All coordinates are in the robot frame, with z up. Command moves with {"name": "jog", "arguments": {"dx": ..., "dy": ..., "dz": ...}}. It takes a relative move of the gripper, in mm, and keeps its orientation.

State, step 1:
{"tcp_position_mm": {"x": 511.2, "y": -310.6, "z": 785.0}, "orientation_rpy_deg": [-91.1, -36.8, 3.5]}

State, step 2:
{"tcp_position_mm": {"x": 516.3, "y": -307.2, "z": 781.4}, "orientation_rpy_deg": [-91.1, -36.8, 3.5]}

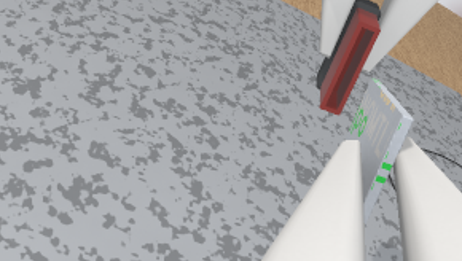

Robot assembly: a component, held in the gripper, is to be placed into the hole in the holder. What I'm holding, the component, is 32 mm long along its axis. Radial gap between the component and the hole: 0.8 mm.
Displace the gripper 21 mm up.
{"name": "jog", "arguments": {"dx": 0.0, "dy": 0.0, "dz": 21.0}}

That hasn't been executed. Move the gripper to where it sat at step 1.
{"name": "jog", "arguments": {"dx": -5.1, "dy": -3.4, "dz": 3.6}}
